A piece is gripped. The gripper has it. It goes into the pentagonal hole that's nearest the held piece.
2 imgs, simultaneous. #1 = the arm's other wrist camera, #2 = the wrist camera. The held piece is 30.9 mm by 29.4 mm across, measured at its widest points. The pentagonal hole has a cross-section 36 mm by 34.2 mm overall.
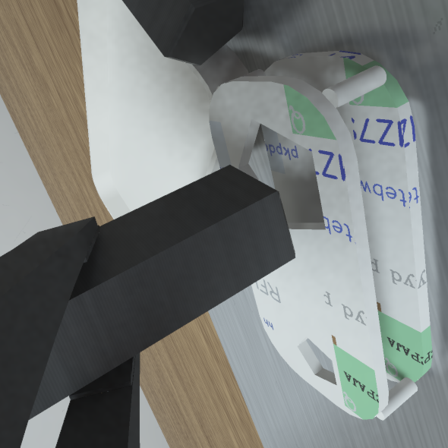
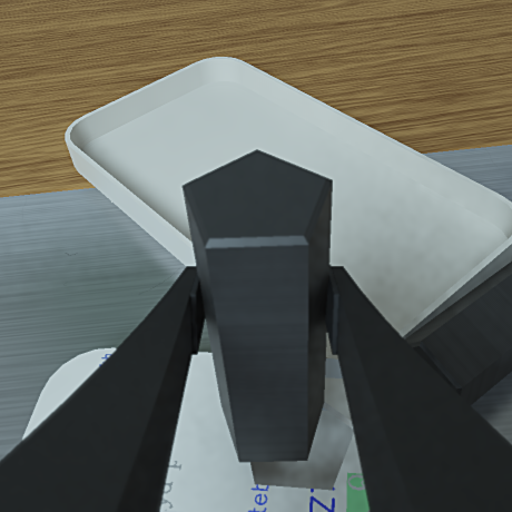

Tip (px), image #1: (258, 215)
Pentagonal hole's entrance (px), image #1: (278, 180)
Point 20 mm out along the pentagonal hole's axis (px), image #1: (221, 211)
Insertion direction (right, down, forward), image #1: [0.84, -0.42, 0.34]
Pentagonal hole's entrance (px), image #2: (296, 438)
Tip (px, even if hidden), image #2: (272, 421)
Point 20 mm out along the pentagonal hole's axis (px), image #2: (294, 403)
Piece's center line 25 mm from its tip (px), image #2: (269, 373)
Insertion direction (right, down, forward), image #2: [0.07, 0.71, 0.70]
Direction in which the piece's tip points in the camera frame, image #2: [0.04, 0.70, 0.71]
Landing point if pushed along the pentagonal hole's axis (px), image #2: (274, 436)
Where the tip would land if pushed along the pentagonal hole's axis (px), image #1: (282, 201)
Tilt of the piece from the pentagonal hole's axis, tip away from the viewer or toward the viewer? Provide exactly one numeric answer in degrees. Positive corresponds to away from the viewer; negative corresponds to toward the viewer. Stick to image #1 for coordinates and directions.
1
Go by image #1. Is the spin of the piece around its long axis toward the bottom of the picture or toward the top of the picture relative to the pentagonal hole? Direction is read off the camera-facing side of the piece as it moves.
Up
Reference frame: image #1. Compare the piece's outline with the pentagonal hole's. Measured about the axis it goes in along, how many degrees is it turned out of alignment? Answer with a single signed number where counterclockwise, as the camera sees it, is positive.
+6 degrees
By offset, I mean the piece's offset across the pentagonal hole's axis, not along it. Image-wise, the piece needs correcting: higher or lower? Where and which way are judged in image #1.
Higher
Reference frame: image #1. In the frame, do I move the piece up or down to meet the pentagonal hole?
up
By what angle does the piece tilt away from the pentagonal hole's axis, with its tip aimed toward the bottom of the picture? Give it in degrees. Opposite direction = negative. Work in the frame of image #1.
1
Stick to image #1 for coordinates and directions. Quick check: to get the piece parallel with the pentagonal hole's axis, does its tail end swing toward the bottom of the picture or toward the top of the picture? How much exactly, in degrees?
1° down
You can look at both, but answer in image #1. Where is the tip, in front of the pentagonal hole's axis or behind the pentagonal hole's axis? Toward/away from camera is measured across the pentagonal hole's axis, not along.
Behind
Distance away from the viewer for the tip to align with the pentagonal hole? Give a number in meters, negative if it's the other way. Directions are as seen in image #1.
-0.0037
